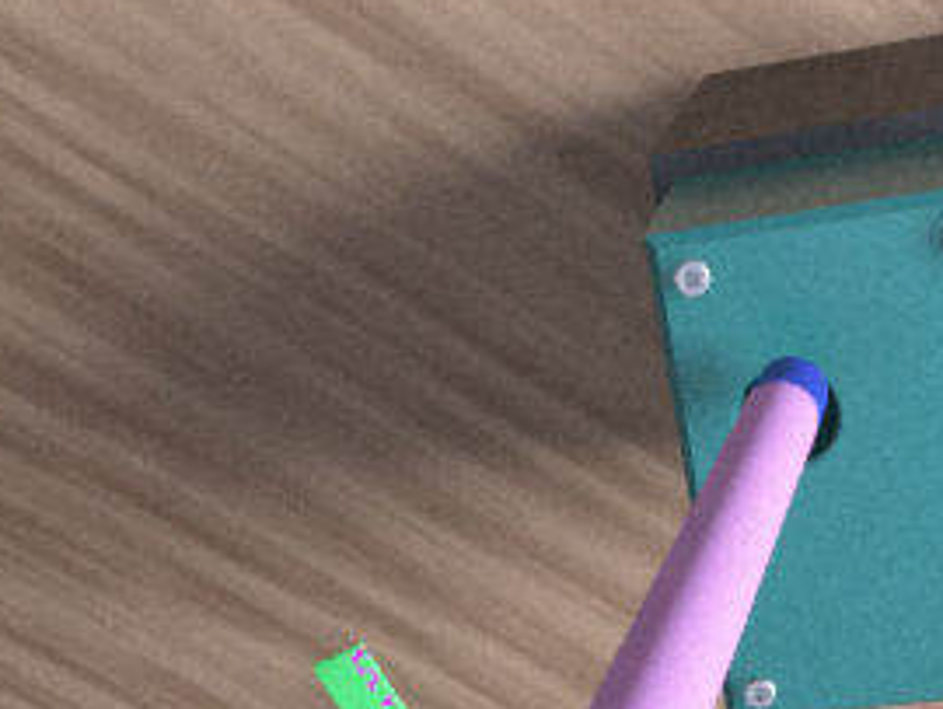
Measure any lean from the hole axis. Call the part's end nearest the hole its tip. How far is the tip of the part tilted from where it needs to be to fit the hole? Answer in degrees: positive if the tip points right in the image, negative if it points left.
+5°
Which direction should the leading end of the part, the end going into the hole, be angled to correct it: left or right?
left
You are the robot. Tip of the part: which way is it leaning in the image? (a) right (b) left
a
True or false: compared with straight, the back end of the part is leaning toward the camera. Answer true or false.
false
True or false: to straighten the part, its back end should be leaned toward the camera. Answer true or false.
true
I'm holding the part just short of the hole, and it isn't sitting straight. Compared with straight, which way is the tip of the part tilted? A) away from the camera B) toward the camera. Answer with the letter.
B
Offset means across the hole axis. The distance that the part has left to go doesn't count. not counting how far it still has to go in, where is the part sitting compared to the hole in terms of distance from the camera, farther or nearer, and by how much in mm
nearer, 6 mm
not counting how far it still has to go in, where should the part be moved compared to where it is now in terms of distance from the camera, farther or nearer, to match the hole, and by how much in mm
farther, 6 mm
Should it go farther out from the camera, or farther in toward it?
Farther out from the camera, 6 mm.
